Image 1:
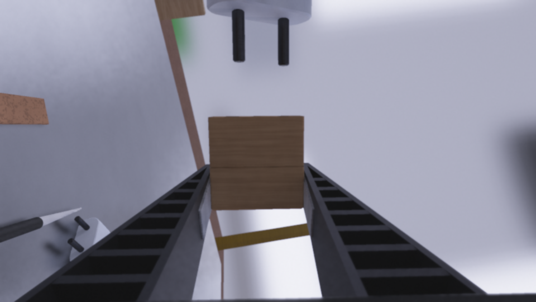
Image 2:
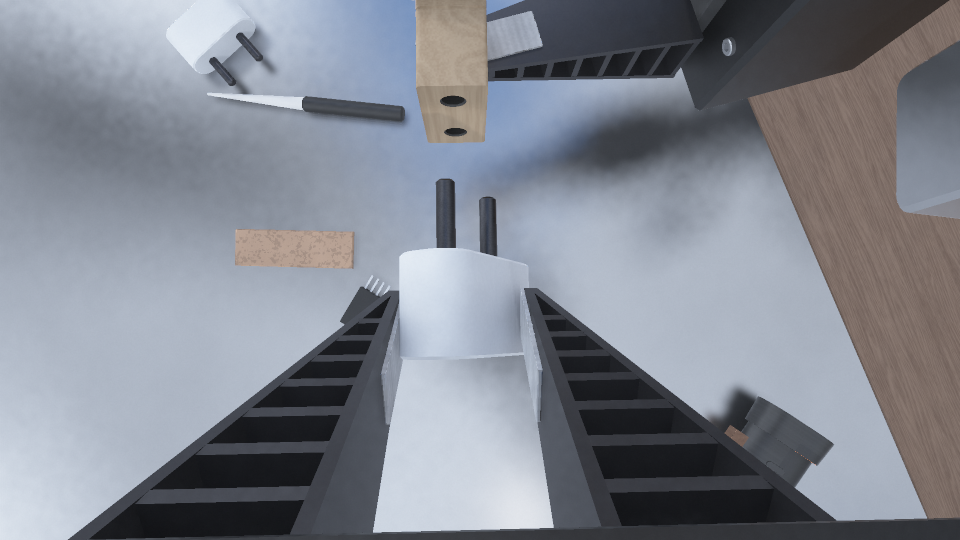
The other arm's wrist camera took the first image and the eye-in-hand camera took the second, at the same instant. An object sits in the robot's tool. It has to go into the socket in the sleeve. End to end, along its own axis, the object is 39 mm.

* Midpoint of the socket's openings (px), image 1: (256, 116)
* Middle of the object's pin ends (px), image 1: (262, 63)
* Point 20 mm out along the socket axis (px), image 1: (255, 62)
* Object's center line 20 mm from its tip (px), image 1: (261, 5)
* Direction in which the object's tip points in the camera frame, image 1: [0.01, 0.99, 0.13]
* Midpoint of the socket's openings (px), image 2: (454, 117)
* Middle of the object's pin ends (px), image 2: (467, 189)
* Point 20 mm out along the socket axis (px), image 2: (455, 196)
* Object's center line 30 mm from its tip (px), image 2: (469, 315)
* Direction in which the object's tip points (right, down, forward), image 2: [-0.02, -0.99, 0.13]
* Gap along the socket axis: 19.0 mm
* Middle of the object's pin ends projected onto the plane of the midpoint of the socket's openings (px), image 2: (466, 113)
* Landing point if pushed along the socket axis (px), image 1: (263, 116)
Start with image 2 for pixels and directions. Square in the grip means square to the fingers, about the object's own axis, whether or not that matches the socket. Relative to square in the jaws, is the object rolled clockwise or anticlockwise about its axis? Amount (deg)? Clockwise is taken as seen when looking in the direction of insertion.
Anticlockwise, 31.4°
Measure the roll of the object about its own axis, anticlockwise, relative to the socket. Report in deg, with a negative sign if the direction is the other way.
31.4
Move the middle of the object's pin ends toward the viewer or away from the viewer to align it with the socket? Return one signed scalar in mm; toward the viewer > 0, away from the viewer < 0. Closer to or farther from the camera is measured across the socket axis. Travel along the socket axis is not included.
-2.5
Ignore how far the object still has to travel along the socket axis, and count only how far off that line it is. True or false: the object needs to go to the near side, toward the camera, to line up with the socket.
False
